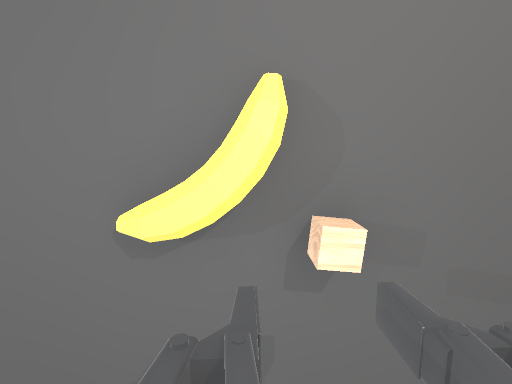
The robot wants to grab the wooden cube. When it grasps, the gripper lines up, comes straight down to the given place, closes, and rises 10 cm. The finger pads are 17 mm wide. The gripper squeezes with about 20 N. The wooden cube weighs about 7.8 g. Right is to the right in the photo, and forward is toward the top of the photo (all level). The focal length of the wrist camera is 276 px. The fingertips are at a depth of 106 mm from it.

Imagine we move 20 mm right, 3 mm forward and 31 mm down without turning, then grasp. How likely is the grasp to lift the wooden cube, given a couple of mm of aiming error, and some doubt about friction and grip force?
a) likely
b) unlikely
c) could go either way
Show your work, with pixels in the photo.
Open fingertips: (295, 264) and (387, 262)
Their height above the table: 32 mm
Way in: clear.
Between the pads: nothing. They close 8 mm short of it.
Answer: b

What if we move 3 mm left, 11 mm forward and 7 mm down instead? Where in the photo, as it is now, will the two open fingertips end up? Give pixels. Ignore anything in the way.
(250, 272) and (363, 269)

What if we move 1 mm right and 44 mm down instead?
(255, 260) and (339, 258)

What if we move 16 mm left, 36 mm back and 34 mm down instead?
(224, 334) and (312, 331)

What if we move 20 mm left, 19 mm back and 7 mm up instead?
(204, 366) and (329, 361)

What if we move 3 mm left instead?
(249, 306) and (368, 302)

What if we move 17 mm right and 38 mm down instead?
(286, 264) and (373, 262)
